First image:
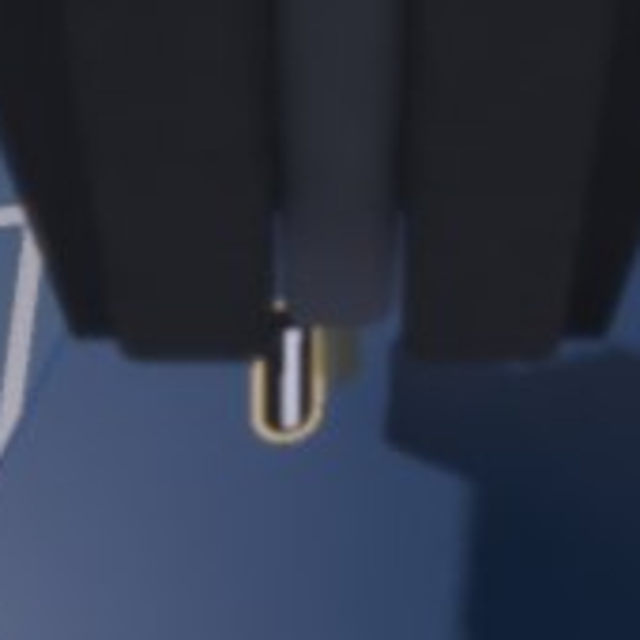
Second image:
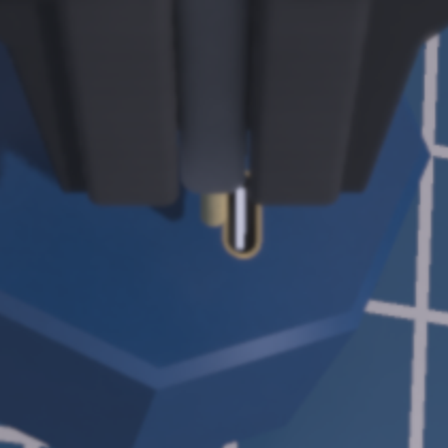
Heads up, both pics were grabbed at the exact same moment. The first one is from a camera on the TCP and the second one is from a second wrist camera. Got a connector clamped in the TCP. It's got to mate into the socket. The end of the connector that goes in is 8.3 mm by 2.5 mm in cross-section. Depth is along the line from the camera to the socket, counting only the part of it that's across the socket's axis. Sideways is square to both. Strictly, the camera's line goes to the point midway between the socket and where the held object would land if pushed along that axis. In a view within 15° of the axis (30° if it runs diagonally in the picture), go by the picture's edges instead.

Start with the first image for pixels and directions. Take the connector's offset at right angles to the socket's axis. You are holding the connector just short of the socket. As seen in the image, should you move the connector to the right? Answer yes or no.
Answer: No

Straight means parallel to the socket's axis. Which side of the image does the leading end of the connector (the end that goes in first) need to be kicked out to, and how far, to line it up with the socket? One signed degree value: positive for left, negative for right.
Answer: -10°

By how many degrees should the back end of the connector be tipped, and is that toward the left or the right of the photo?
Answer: 10°, toward the left.

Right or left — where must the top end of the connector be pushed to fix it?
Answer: It must be pushed to the left.

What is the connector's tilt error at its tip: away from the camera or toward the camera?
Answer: The tip is off by 7° away from the camera.

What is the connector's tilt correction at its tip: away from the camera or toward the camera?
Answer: The tip needs 7° toward the camera.

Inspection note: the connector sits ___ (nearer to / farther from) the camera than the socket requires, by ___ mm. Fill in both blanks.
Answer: Nearer to, 1.1 mm

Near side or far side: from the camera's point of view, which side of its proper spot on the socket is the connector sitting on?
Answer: Near side
